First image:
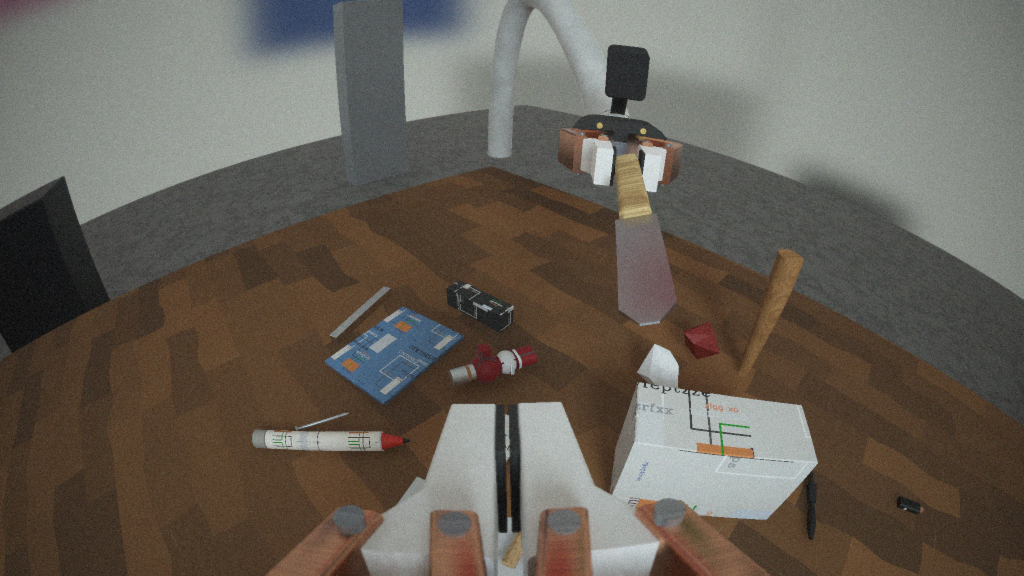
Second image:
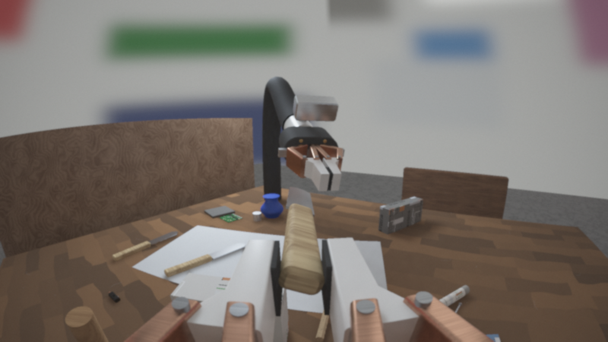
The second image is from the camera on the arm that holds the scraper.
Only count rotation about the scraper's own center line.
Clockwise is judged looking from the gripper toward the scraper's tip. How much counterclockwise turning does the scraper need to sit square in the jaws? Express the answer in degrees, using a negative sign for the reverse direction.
19
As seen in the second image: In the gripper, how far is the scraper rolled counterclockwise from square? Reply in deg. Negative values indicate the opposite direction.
-19
